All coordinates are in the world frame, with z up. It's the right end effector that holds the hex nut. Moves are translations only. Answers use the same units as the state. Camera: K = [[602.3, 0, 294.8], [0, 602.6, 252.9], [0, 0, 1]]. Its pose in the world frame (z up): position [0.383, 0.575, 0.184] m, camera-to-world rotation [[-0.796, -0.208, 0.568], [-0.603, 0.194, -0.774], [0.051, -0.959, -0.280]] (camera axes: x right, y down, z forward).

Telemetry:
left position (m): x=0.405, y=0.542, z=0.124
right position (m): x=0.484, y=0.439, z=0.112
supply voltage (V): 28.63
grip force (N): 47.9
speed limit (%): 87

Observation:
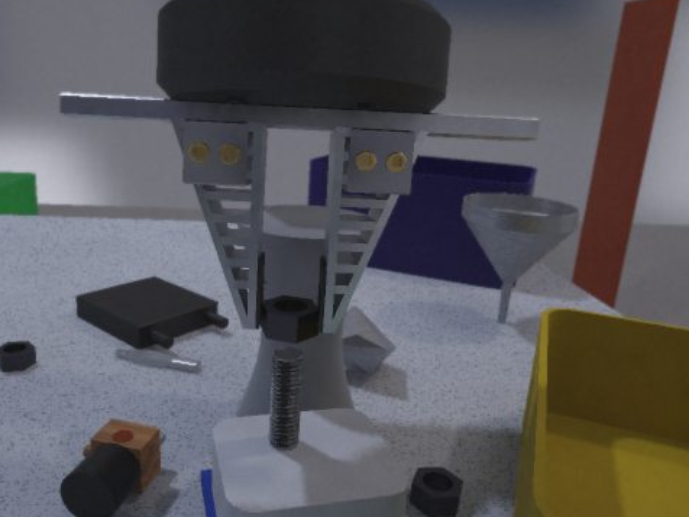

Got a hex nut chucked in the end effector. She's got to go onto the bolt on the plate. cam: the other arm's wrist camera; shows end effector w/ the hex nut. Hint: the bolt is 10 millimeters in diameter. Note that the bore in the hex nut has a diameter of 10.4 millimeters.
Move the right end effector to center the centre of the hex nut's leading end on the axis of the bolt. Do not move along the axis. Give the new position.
x=0.484, y=0.439, z=0.112

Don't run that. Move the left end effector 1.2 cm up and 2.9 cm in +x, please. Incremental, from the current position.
x=0.029, y=0.000, z=0.012

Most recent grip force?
47.9 N
